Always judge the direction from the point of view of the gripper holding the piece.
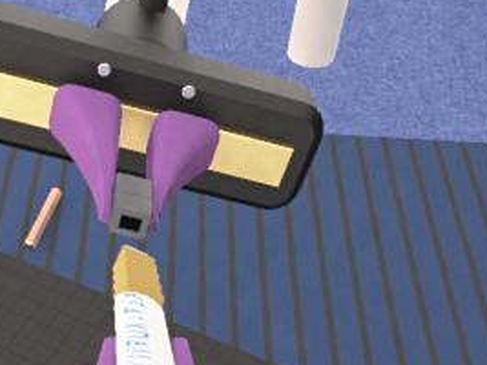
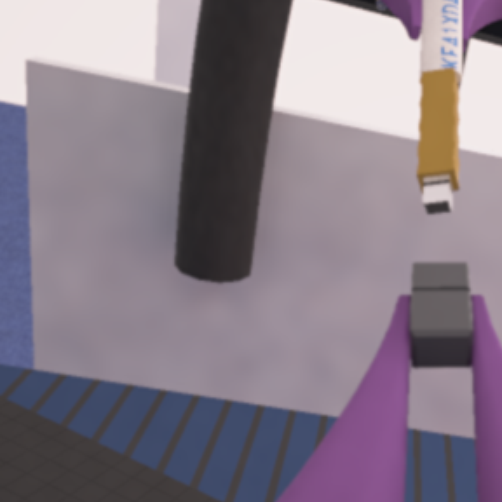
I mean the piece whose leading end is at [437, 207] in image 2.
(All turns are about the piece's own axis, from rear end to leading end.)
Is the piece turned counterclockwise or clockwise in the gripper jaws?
Clockwise
